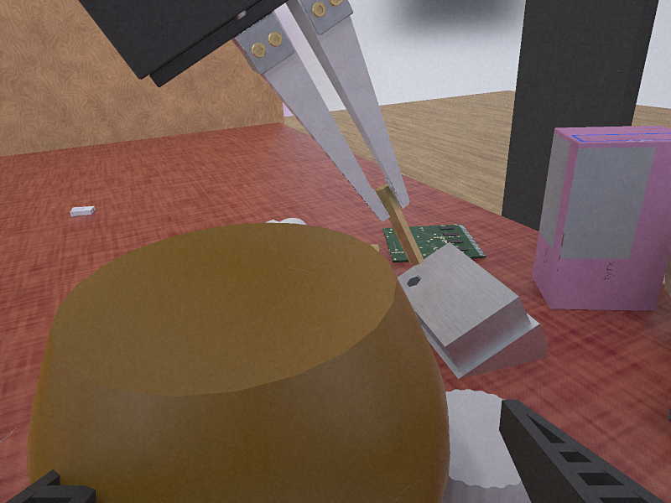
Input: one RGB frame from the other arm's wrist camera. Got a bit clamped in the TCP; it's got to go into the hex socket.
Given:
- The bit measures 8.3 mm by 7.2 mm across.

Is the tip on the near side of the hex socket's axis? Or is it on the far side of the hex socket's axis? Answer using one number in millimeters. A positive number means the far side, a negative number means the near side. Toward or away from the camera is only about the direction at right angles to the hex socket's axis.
-4.9

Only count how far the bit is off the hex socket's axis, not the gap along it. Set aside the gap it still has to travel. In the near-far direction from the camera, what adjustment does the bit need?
Move it farther from the camera.

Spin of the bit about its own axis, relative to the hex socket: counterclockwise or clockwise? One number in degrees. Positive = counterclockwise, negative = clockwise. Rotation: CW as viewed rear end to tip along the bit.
0

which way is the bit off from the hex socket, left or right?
right

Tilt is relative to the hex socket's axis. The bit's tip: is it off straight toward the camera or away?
Toward, by 15°.

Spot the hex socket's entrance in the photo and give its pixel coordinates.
(412,280)

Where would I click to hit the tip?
(417,262)

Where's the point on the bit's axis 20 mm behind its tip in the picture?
(402,231)

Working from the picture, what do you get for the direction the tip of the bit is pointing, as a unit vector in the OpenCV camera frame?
[0.44, 0.86, 0.25]

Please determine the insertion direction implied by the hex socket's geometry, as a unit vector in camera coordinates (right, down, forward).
[0.49, 0.73, 0.48]

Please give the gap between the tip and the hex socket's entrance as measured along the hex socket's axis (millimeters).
12.8

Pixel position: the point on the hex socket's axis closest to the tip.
(403,264)

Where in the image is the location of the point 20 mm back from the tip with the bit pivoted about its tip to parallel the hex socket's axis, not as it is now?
(402,236)

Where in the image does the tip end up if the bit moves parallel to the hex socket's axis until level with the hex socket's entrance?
(426,278)
